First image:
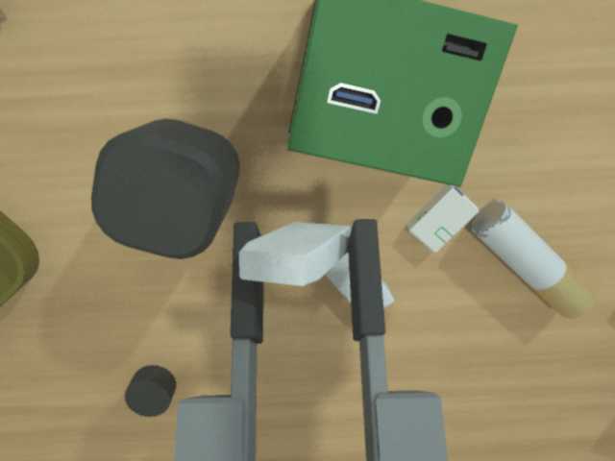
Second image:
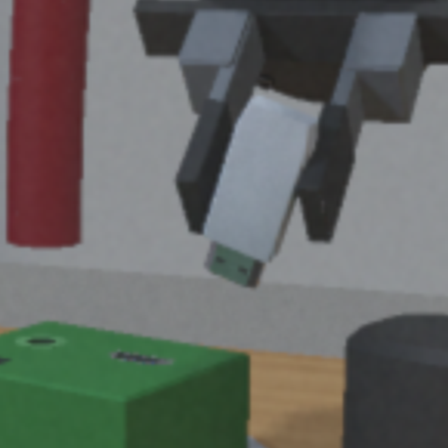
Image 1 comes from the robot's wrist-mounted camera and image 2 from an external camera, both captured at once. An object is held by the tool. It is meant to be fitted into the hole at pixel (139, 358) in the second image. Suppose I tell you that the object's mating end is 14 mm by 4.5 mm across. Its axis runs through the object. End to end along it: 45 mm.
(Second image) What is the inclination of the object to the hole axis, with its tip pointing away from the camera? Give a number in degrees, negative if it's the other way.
+16
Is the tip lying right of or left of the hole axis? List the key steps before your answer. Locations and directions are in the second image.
Tip at (229, 277), hole at (139, 358)
Gap along the axis ≈ 12.7 mm
Pushed straight in, it lands at (228, 327)
Its miss has a component of 88.9 px right
Scale that way ≈ 4.25 px/mm
Offset = 88.9 / 4.25 = 20.9 mm
=> right
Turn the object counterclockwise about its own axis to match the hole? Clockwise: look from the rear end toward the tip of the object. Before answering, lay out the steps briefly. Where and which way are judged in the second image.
Across its tip, its midline runs from (204, 266) to (256, 288)
Matched to the hole, that would run from (207, 264) to (253, 290)
So it's rolled about 14° counterclockwise
=> no
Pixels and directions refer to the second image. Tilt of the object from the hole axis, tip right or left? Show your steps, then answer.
Tip at (229, 277)
30 mm back along its center line: (265, 168)
If it were straight, that would be at (232, 154)
The difference has a component of 31.8 px right
At about 4.22 px/mm, that's 31.8 / 4.22 = 7.5 mm
Its rear end leans asin(7.5 / 30) = 14° that way, so its tip points left
=> left
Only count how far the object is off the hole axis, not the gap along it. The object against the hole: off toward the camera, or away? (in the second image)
away
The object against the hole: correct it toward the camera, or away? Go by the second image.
toward the camera
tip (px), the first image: (329, 231)
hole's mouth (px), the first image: (354, 97)
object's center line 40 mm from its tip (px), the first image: (280, 261)
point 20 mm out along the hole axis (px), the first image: (363, 103)
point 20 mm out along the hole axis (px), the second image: (140, 271)
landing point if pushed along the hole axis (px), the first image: (327, 217)
